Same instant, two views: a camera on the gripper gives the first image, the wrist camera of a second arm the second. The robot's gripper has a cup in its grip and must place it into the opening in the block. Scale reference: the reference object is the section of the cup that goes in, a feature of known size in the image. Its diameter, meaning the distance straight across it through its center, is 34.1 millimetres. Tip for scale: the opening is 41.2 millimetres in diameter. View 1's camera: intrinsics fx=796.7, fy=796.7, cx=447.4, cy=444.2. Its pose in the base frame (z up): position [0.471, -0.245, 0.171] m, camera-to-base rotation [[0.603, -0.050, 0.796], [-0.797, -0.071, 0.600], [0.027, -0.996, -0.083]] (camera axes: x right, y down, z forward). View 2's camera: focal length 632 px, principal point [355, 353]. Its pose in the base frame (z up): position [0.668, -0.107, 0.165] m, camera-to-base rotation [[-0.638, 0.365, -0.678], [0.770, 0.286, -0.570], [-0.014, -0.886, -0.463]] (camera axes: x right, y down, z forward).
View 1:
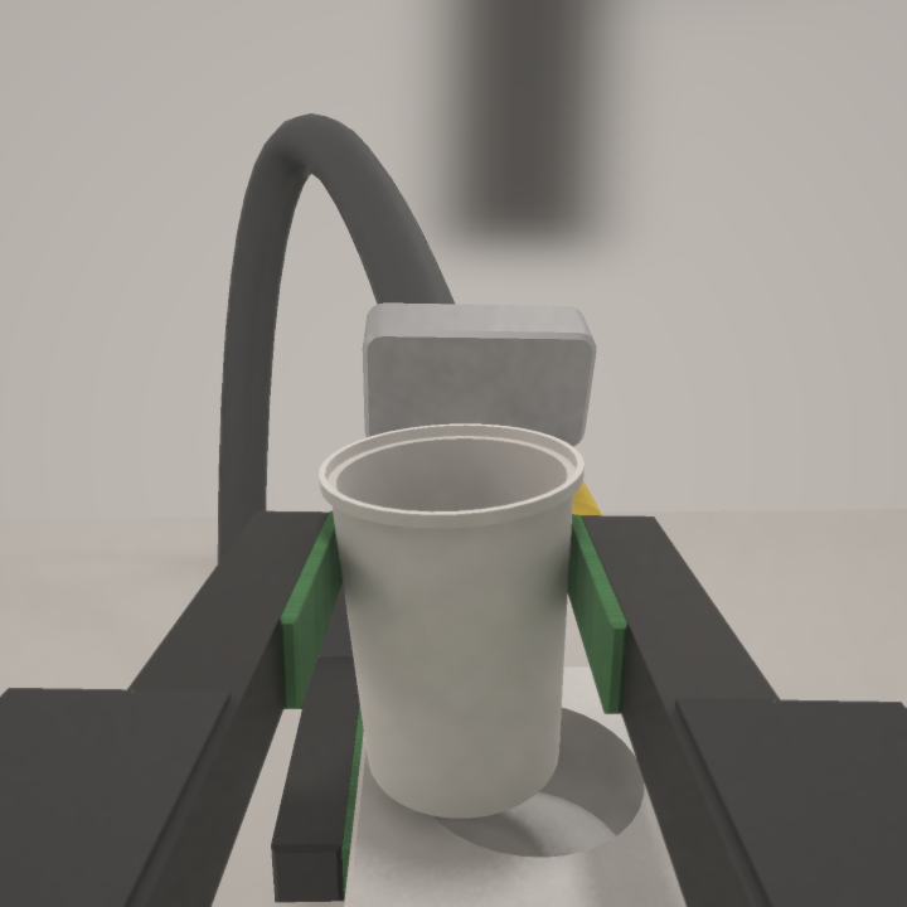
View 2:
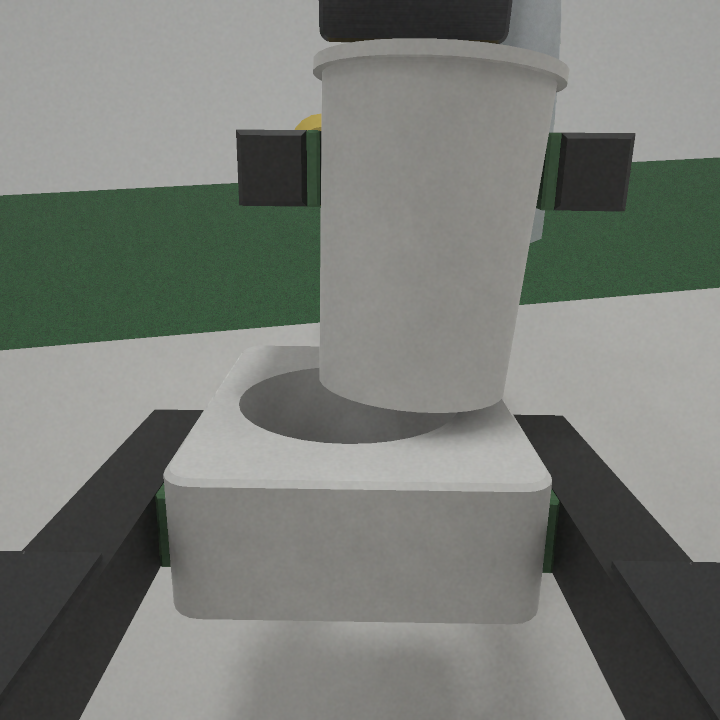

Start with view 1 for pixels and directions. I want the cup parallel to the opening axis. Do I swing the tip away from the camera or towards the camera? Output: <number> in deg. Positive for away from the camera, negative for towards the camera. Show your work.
Tip at [463, 746]
50 mm back along its center line: [451, 486]
If it were straight, that would be at [467, 482]
The difference has a component of 4.1 px towards the camera
At about 2.07 px/mm, that's 4.1 / 2.07 = 2.0 mm
Its rear end leans asin(2.0 / 50) = 2° that way, so its tip points away from the camera
Answer: -2
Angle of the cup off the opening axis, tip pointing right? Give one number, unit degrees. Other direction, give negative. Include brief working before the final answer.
Tip at [463, 746]
50 mm back along its center line: [451, 486]
If it were straight, that would be at [467, 482]
The difference has a component of 15.0 px left
At about 6.22 px/mm, that's 15.0 / 6.22 = 2.4 mm
Its rear end leans asin(2.4 / 50) = 3° that way, so its tip points right
Answer: 3
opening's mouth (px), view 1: [526, 768]
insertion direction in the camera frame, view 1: [-0.01, 0.96, 0.28]
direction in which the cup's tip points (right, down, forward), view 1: [0.04, 0.95, 0.31]
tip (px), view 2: [410, 381]
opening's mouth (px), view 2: [349, 398]
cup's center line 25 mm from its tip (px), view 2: [422, 246]
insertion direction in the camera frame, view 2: [-0.01, 0.96, 0.28]
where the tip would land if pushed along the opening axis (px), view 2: [409, 401]
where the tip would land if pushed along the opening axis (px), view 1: [462, 765]
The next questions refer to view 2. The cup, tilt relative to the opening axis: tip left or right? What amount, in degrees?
3° left
